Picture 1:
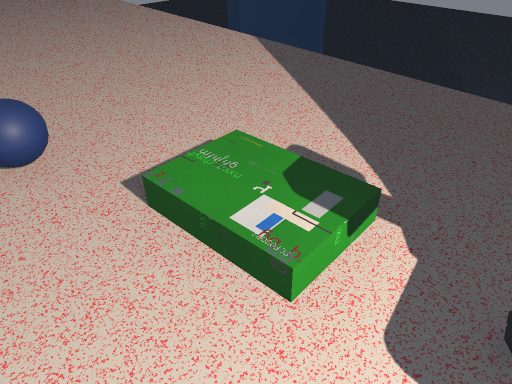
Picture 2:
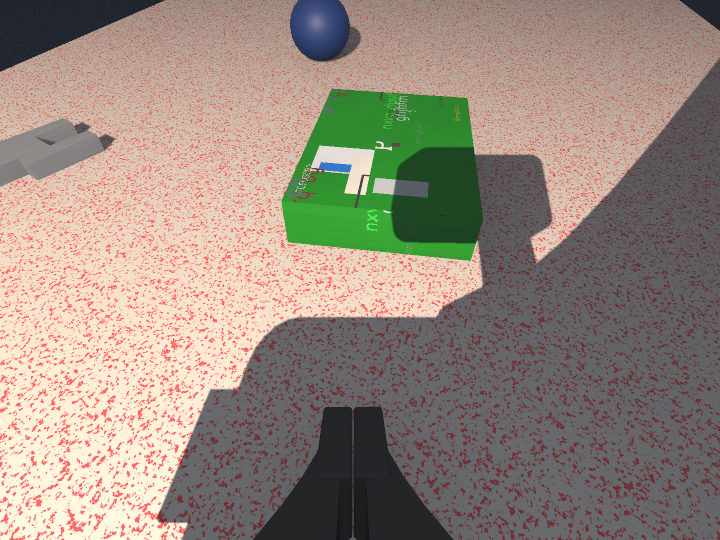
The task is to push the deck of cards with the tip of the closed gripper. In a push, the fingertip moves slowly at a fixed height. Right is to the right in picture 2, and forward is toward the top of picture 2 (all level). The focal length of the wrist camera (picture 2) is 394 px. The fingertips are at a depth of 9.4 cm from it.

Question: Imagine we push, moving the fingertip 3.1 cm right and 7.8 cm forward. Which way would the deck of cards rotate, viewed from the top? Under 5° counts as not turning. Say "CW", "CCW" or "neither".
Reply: CCW

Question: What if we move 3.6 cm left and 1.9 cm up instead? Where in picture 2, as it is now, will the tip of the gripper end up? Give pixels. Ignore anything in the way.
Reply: [176, 394]

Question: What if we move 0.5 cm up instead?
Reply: [353, 424]

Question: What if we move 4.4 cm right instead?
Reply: [534, 433]
